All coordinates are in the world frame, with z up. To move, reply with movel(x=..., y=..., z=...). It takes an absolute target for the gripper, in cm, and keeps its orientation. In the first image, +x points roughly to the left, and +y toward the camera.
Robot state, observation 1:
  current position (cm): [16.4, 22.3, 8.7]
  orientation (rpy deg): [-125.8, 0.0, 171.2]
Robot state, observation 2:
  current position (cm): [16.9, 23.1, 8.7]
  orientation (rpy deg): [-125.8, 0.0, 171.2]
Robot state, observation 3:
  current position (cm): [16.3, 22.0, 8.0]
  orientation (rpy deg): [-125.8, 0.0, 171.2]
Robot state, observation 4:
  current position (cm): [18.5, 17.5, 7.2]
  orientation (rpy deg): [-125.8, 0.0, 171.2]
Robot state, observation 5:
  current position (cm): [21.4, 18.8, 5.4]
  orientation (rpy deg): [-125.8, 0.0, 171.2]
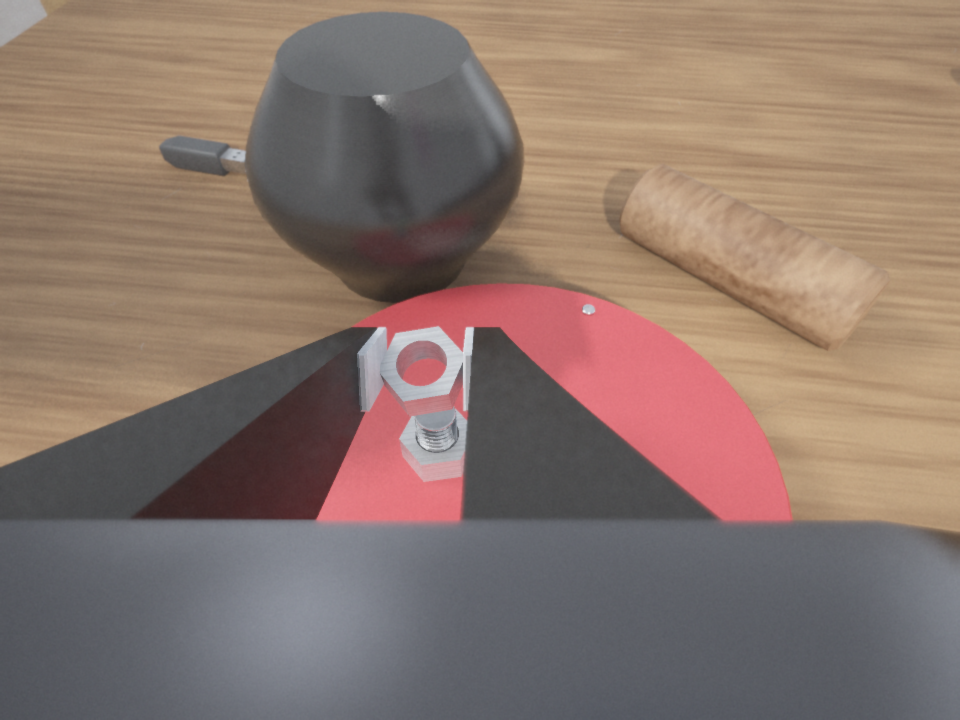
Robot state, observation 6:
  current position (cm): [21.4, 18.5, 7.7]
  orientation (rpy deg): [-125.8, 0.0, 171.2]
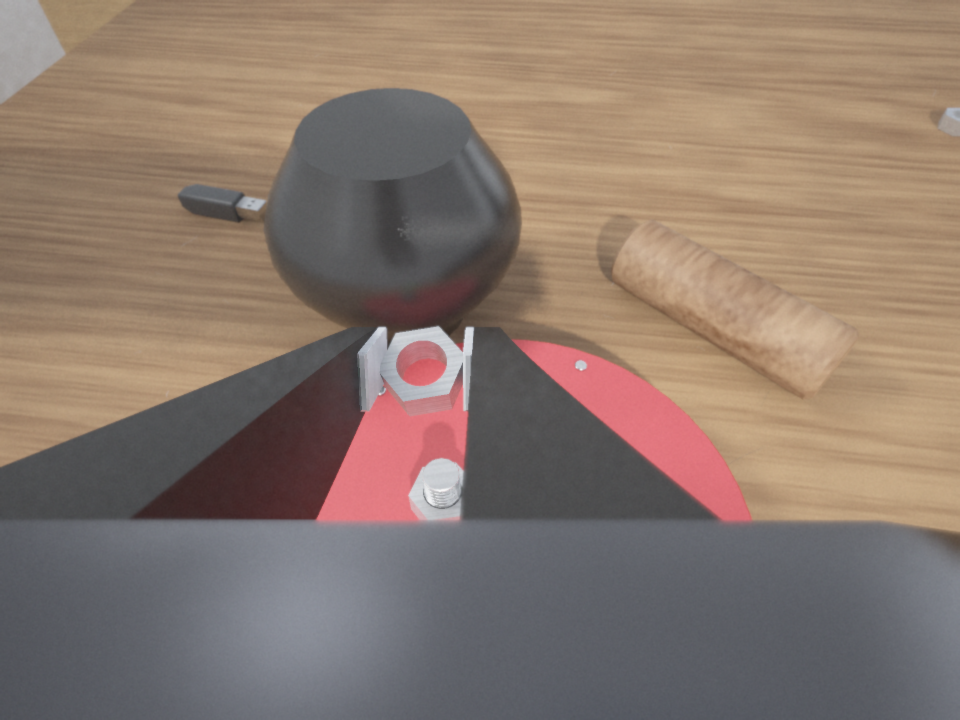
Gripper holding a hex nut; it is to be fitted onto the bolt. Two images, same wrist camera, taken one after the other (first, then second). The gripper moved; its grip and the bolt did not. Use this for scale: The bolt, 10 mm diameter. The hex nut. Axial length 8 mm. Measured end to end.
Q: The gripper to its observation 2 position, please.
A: movel(x=16.9, y=23.1, z=8.7)

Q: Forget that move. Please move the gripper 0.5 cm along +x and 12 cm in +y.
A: movel(x=21.9, y=30.5, z=7.7)
